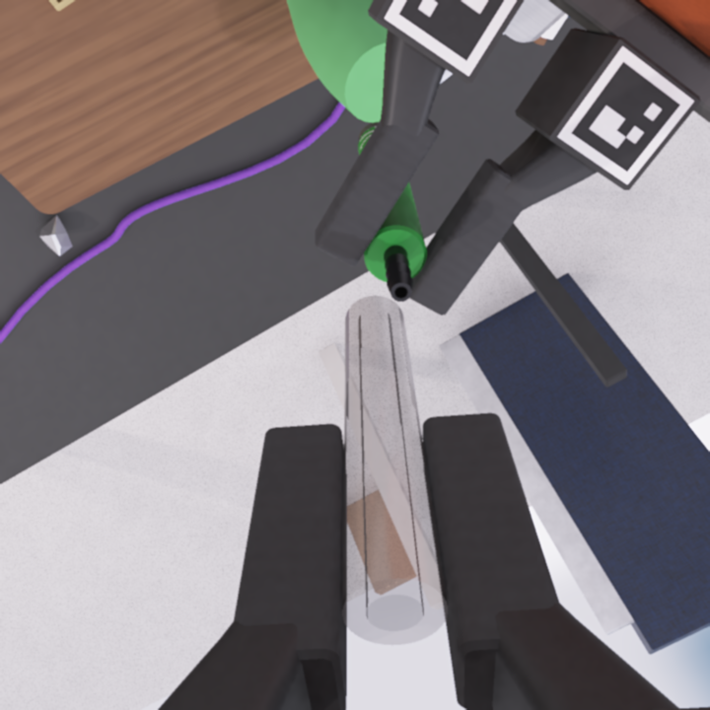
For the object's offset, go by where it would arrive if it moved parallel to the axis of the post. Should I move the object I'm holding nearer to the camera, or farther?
I should move it farther.

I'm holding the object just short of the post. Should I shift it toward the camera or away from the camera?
I should shift it away from the camera.

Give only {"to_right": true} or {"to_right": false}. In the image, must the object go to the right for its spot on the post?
{"to_right": true}

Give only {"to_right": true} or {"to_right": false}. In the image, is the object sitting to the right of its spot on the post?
{"to_right": false}

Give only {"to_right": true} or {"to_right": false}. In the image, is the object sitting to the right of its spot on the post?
{"to_right": false}
